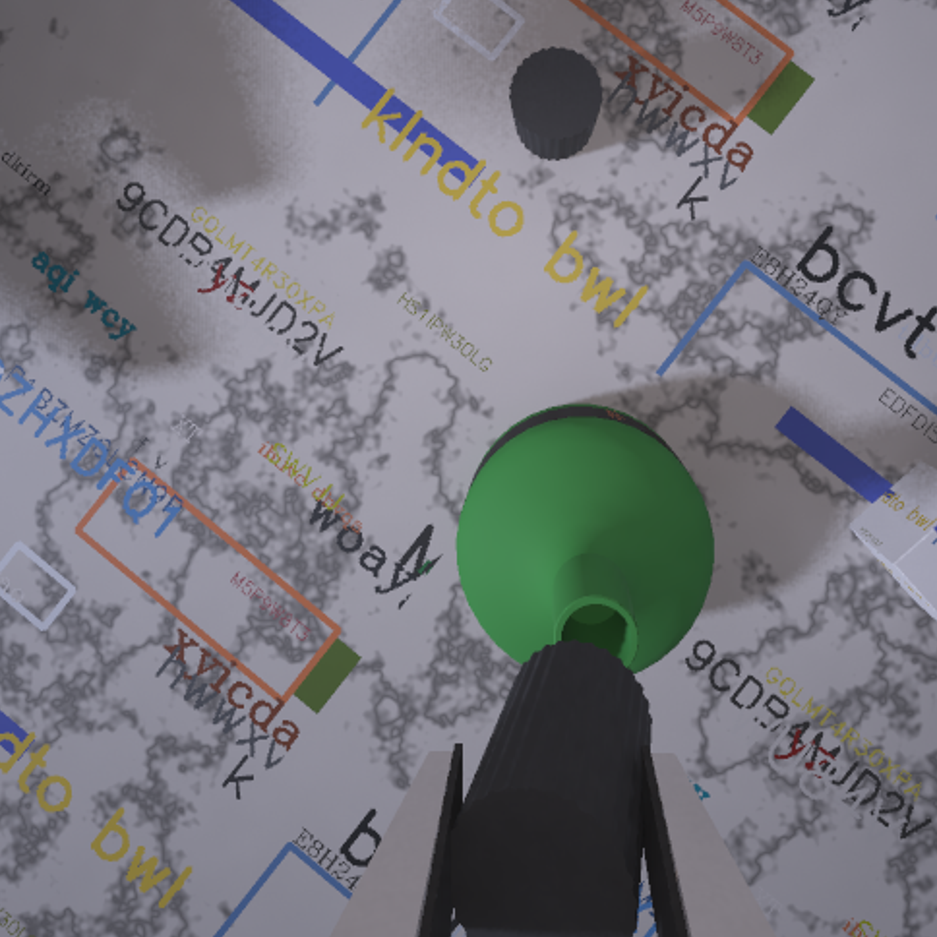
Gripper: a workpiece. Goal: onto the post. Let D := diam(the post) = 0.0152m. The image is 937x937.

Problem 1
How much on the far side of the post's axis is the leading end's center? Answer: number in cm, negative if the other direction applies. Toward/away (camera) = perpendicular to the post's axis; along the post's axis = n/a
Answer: -0.05
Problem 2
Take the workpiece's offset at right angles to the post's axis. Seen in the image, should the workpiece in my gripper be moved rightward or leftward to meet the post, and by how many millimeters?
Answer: Rightward, 3.8 mm
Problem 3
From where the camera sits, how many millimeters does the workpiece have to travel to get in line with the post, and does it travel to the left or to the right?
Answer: 3.8 mm, to the right
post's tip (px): (596, 639)
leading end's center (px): (580, 712)
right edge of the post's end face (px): (639, 635)
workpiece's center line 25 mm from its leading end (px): (543, 863)
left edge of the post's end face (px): (553, 643)
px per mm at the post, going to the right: 5.7
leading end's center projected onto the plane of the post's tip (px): (574, 638)
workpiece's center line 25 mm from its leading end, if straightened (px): (591, 869)
